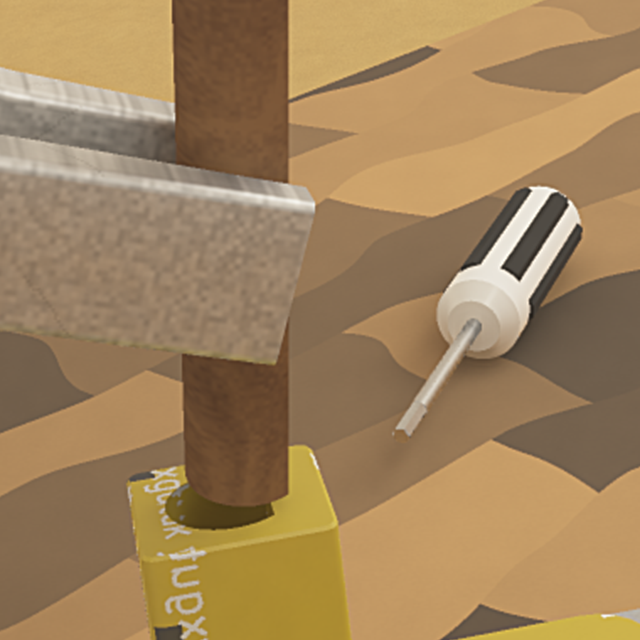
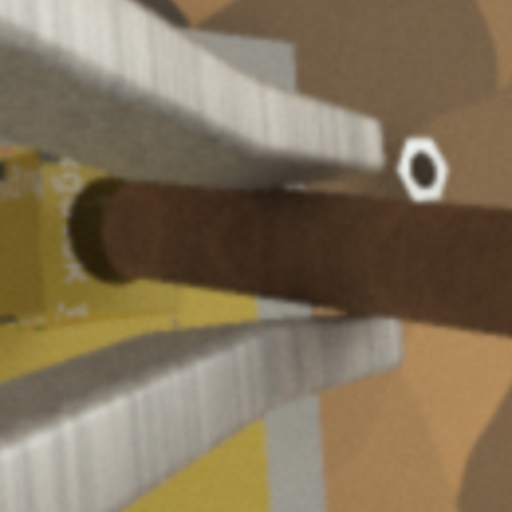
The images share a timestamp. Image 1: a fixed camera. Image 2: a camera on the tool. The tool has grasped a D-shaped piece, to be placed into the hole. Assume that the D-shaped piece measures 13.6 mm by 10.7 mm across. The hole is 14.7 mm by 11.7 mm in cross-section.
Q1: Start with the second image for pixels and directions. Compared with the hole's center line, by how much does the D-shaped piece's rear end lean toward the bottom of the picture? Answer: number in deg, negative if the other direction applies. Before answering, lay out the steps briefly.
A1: Tip at x=144, y=227
50 mm back along its center line: x=433, y=263
If it were straight, that would be at x=407, y=169
The difference has a component of 97.6 px toward the bottom of the picture
At about 9.11 px/mm, that's 97.6 / 9.11 = 10.7 mm
Its rear end leans asin(10.7 / 50) = 12° that way, so its tip points toward the top of the picture
Answer: 12
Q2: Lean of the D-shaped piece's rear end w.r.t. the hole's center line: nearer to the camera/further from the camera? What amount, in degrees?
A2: 2° further
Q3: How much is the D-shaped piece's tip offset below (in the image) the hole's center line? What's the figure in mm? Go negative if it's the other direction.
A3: 0.5
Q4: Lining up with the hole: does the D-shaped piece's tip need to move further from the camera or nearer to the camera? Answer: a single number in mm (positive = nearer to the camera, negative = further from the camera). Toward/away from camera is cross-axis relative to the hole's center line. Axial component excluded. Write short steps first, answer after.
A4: The second image: tip at x=144, y=227, hole at x=115, y=230
The first image: tip at x=245, y=468, hole at x=229, y=498
Let g be the gap along the axis, d the offset away from the second image's camera, and s the offset downward in the second image
s ≈ 0.5 mm
In the second image it looks 3.7 mm out along the axis: 0.56 g + 0.83 d = 3.7
In the first image it looks 3.0 mm out along the axis: 0.89 g + 0.12 d - 0.44 s = 3.0
Solving: g = 3.3 mm, d = 2.2 mm
Answer: 2.2
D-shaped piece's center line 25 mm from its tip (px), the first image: x=243, y=283
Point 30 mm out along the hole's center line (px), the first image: x=195, y=254
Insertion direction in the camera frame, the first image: [0.08, 0.93, 0.35]
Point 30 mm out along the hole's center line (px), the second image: x=256, y=198
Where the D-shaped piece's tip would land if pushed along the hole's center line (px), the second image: x=129, y=230
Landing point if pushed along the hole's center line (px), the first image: x=249, y=495
